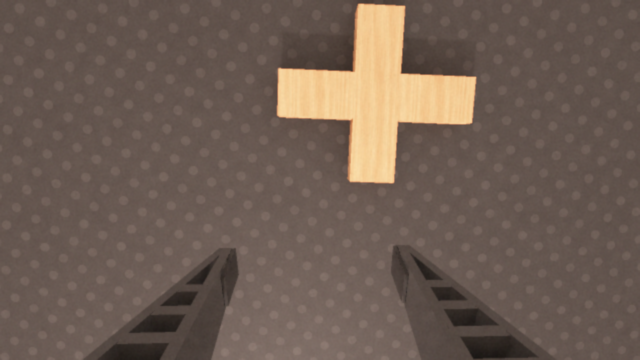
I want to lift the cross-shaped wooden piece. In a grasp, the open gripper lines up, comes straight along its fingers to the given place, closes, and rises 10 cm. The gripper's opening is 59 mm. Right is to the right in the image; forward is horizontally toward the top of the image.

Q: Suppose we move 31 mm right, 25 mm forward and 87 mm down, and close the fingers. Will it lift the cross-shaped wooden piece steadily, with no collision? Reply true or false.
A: true

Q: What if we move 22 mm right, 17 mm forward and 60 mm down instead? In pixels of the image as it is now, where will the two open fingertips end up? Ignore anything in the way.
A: (300, 192) and (405, 191)

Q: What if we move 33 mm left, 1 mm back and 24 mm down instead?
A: (176, 245) and (307, 243)

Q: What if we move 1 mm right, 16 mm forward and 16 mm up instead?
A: (228, 230) and (407, 228)

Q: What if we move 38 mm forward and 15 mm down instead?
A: (243, 159) and (385, 158)
